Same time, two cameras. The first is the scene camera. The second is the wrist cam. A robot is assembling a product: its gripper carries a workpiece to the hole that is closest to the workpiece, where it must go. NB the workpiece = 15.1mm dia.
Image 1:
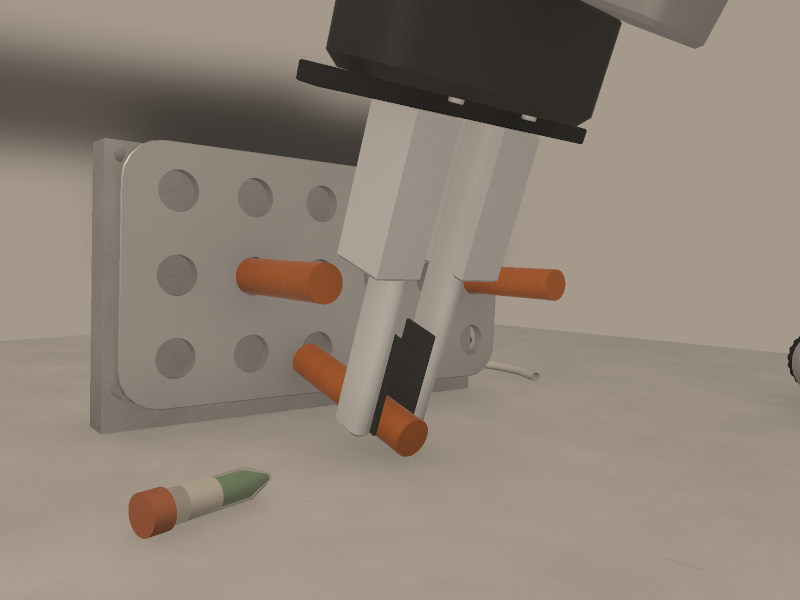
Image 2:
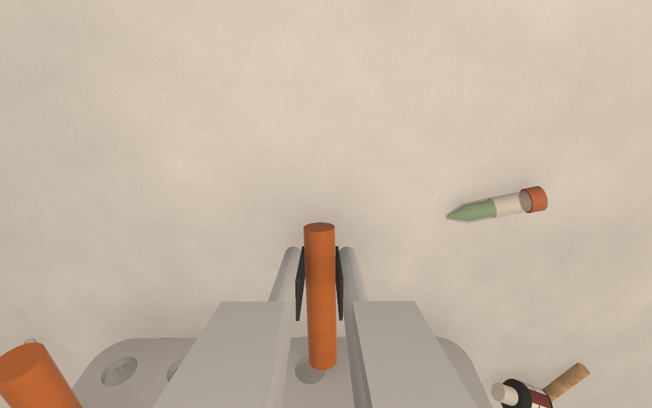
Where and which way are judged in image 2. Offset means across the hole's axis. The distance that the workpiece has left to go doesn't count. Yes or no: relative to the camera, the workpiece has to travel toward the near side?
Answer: Yes
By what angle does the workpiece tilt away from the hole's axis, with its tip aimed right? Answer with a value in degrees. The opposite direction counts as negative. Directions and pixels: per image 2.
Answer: +1
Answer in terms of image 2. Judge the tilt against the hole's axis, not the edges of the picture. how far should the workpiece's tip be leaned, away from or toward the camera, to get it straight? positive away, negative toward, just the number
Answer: +16°
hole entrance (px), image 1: (317, 349)
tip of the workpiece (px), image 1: (307, 359)
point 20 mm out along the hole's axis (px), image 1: (342, 355)
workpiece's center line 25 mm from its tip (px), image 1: (338, 382)
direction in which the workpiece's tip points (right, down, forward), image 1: [-0.62, -0.34, 0.71]
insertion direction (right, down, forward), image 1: [-0.63, -0.07, 0.77]
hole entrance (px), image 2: (310, 368)
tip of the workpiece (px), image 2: (322, 359)
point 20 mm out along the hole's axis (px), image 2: (309, 343)
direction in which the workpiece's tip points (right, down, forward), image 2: [0.02, 0.97, 0.23]
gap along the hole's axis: 2 mm
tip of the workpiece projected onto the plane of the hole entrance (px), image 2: (322, 362)
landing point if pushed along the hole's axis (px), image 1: (304, 358)
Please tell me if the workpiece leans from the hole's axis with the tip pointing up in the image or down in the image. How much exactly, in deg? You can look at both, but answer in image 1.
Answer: up, 14°
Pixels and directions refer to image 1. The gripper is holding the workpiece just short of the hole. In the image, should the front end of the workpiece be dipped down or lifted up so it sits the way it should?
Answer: down
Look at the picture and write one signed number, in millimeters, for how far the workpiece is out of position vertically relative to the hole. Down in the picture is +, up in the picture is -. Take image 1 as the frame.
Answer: +5 mm
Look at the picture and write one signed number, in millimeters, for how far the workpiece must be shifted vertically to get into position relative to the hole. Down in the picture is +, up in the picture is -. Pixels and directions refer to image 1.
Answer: -5 mm
